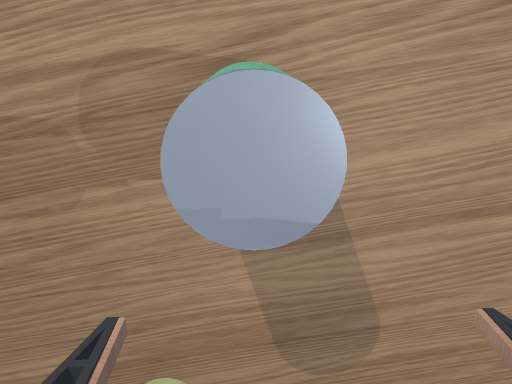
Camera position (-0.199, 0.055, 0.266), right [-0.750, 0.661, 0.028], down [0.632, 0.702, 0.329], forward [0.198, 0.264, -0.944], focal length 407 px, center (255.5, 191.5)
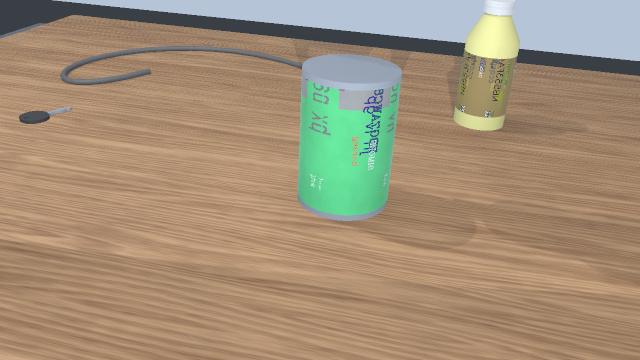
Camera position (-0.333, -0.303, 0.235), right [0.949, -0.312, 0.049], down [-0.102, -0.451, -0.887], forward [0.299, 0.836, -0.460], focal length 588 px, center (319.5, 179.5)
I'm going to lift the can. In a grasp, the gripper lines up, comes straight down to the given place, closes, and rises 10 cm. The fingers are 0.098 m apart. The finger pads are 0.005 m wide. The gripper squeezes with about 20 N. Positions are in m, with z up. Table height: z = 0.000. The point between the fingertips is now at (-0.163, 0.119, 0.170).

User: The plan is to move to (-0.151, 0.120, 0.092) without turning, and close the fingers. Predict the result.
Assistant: It slips out as the fingers close.

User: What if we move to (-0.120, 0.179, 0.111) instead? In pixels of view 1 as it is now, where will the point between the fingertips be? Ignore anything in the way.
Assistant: (295, 372)

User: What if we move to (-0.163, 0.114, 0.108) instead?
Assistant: (273, 219)

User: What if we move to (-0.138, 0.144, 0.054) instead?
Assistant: (268, 244)

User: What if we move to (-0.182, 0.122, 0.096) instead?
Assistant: (317, 194)
